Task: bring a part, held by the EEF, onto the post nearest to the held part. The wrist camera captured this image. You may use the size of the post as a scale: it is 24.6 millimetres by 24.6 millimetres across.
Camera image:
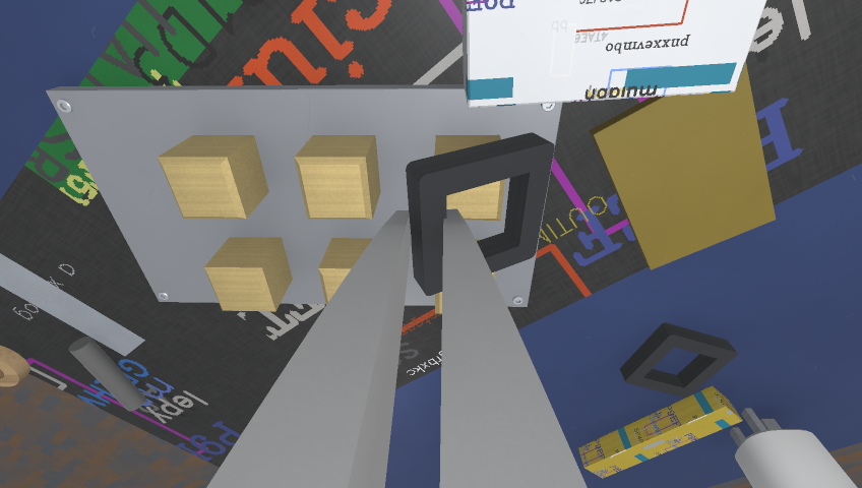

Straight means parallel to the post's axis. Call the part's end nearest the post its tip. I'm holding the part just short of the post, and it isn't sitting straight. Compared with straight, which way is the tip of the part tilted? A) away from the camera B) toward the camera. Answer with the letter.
B
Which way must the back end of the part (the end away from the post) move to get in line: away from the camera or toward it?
Toward it
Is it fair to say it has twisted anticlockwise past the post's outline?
Yes
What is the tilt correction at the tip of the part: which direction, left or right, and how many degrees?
Right, 27°
